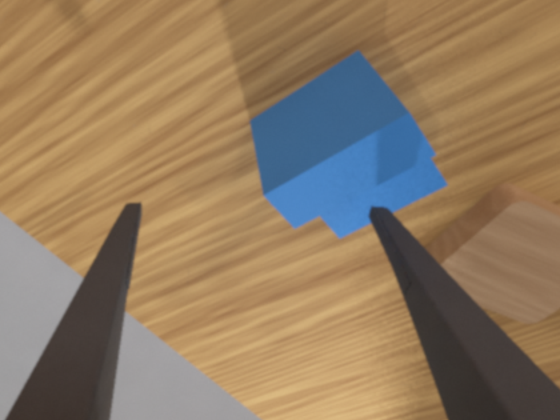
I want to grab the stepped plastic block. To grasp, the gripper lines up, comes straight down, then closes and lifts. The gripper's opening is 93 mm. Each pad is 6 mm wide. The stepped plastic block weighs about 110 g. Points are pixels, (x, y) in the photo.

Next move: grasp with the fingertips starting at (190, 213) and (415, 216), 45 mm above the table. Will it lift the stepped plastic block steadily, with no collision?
No
